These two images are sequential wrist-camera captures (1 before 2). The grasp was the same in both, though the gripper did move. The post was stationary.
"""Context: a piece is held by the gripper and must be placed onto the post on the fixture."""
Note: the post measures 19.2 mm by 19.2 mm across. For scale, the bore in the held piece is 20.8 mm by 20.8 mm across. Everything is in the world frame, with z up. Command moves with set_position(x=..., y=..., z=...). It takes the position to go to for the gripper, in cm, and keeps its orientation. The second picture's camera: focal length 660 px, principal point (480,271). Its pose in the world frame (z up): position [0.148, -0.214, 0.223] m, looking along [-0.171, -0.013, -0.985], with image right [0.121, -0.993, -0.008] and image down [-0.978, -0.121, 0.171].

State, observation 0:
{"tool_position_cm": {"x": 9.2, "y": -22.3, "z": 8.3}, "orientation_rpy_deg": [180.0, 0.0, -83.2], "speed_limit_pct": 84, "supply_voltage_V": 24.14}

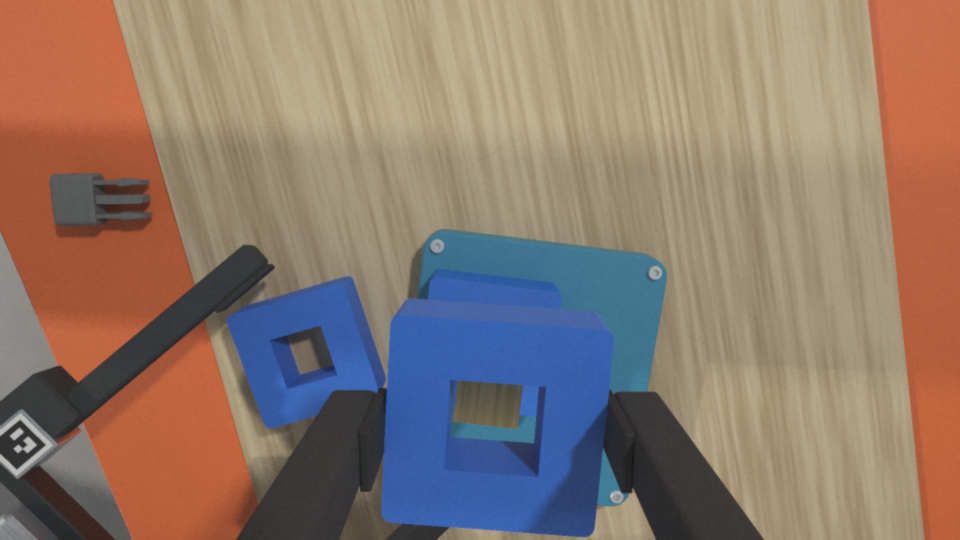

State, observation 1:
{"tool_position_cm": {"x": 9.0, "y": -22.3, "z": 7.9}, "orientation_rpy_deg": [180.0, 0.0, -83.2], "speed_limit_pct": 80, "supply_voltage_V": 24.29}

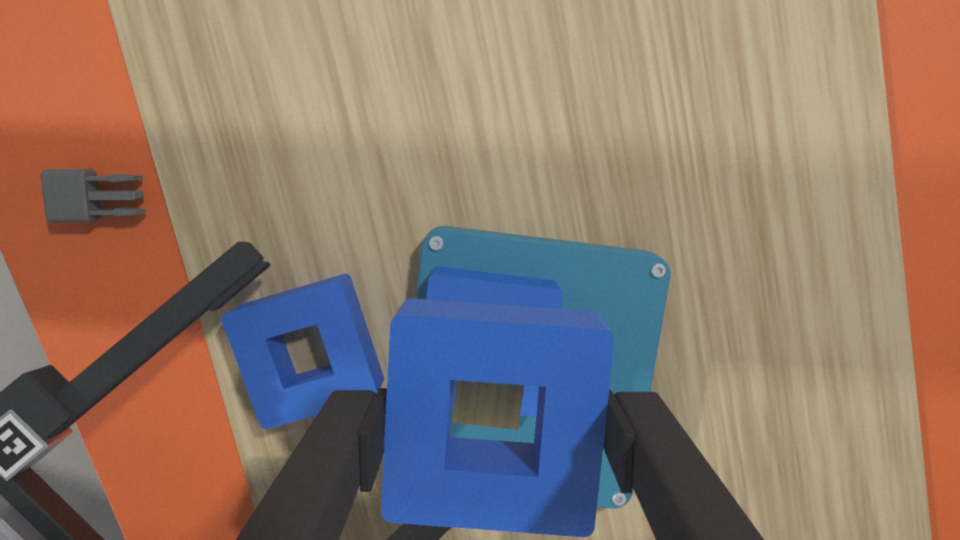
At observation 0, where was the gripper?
{"x": 9.2, "y": -22.3, "z": 8.3}
